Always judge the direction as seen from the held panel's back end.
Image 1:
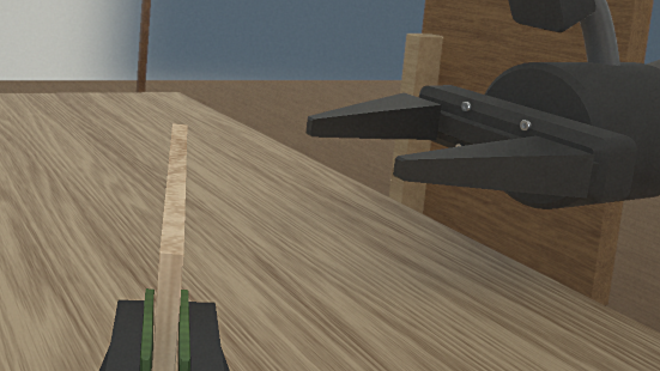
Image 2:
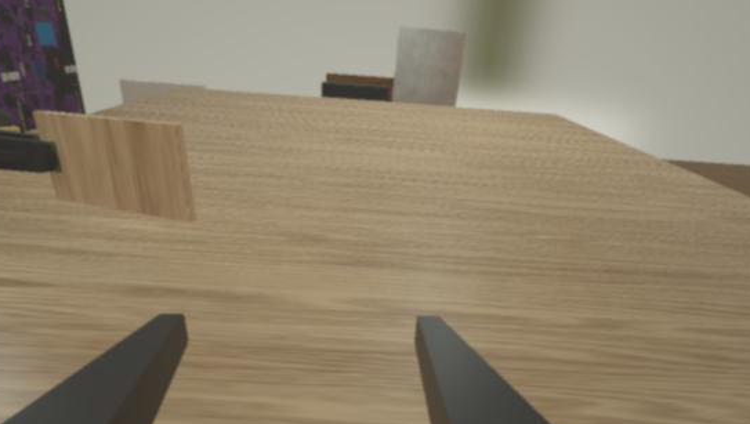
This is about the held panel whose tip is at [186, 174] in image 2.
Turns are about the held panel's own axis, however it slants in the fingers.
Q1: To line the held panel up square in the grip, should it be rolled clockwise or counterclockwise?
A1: counterclockwise

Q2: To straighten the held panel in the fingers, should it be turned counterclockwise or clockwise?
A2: counterclockwise
